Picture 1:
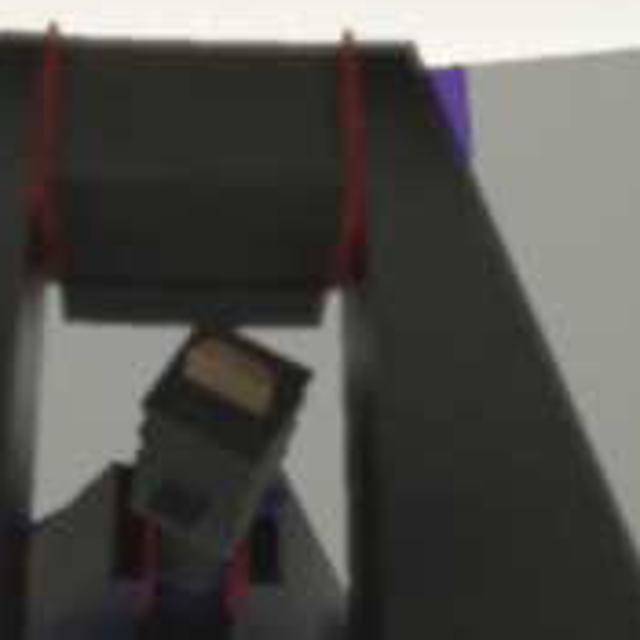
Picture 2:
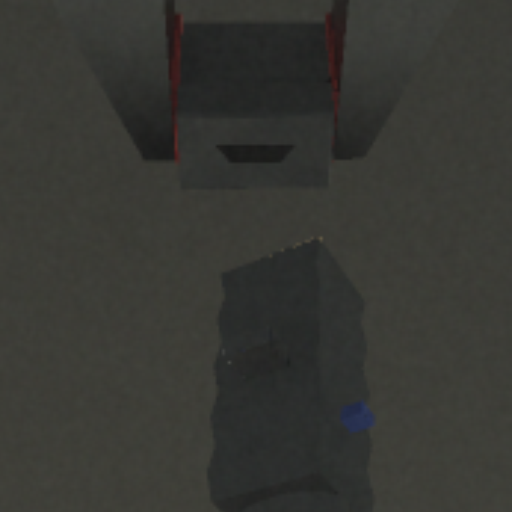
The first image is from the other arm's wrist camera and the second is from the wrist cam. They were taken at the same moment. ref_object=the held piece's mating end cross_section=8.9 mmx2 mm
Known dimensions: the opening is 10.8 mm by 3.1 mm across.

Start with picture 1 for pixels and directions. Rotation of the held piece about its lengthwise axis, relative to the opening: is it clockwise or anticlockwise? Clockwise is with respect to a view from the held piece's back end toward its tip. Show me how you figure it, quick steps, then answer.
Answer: Across its tip, its midline runs from [196, 340] to [275, 381]
Matched to the opening, that would run from [190, 359] to [280, 362]
So it's rolled about 29° anticlockwise
Final answer: Anticlockwise
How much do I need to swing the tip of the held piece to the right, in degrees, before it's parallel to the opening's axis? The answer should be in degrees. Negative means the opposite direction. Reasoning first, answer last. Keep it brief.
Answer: Tip at [235, 361]
50 mm back along its center line: [195, 531]
If it were straight, that would be at [217, 531]
The difference has a component of 22.6 px to the left
At about 8.17 px/mm, that's 22.6 / 8.17 = 2.8 mm
Its back end leans asin(2.8 / 50) = 3° that way, so its tip points to the right
Final answer: -3
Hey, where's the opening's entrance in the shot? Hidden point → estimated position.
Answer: [193, 262]
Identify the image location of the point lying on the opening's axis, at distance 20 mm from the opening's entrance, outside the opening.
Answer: [189, 365]
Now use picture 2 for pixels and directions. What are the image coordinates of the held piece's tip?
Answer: [294, 252]
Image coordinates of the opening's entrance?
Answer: [255, 154]
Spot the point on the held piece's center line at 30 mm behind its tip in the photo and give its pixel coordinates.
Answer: [292, 452]
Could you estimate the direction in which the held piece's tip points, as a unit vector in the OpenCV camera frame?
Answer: [-0.02, -0.69, 0.72]
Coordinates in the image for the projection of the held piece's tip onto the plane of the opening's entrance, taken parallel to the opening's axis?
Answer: [287, 153]
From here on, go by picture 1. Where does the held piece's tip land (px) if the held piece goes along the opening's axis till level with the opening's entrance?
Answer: [245, 264]
